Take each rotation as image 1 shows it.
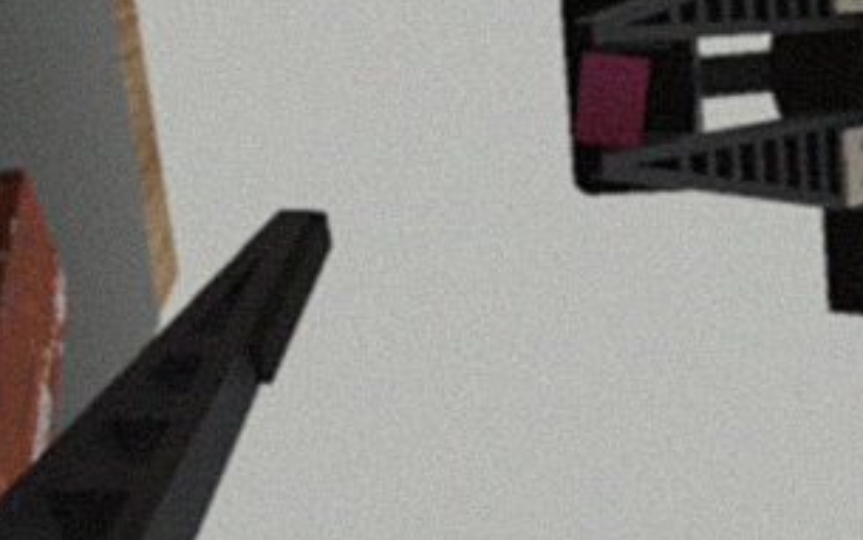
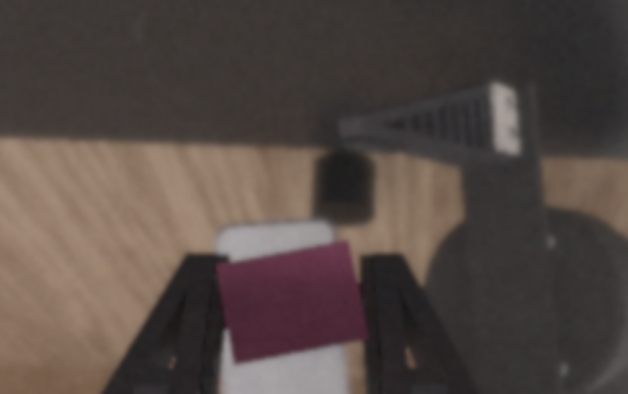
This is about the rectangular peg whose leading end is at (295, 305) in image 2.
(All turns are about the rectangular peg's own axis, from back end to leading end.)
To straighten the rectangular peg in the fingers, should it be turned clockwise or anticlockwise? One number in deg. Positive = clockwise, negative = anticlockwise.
-10.8
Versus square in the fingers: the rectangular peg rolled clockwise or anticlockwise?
Clockwise
